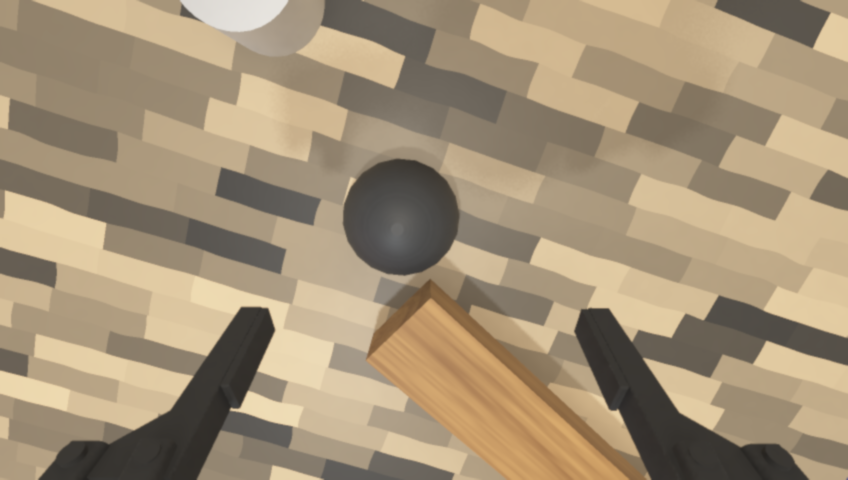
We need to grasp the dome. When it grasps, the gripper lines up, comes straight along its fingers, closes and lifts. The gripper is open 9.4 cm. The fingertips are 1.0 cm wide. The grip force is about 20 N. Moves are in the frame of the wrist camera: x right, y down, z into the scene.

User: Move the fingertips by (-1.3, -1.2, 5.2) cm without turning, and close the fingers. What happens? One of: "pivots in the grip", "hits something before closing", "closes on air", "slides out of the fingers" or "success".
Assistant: slides out of the fingers

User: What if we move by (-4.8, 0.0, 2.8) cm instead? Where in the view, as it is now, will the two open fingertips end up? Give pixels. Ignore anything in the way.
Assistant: (179, 302) and (422, 303)

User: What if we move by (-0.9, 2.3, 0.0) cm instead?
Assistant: (244, 392) and (548, 393)

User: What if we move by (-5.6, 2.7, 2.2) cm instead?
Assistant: (146, 379) and (400, 380)

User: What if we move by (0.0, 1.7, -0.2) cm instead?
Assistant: (269, 376) and (579, 377)
